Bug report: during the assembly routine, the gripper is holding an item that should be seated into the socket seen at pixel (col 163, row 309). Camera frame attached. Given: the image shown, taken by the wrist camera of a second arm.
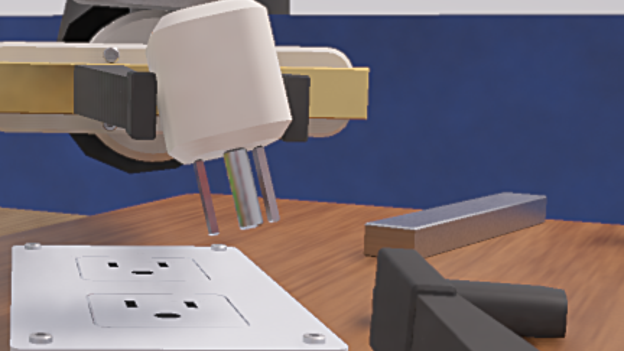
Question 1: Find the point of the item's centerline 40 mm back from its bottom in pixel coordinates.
(203, 36)

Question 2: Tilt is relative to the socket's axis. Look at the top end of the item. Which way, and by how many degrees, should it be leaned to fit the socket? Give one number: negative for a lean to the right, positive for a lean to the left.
-14°

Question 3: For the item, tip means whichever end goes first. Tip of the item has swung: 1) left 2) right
2

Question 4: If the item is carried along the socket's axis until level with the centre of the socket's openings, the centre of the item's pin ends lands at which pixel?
(245, 315)

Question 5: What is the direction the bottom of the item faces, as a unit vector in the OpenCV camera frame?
[0.22, 0.98, -0.04]

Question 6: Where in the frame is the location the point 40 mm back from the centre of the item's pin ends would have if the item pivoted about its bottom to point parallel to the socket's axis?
(254, 28)

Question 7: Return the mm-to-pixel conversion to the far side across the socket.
1.0

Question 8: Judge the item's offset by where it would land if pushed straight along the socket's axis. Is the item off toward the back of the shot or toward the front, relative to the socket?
Toward the front

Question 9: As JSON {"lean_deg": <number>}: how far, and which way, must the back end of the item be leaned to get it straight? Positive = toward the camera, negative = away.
{"lean_deg": 8}

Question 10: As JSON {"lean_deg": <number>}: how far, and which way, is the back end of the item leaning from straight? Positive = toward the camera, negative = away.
{"lean_deg": -8}

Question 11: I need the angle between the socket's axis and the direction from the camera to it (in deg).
78 deg

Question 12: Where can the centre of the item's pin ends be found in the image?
(247, 228)

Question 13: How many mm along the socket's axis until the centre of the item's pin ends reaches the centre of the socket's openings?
17.9 mm
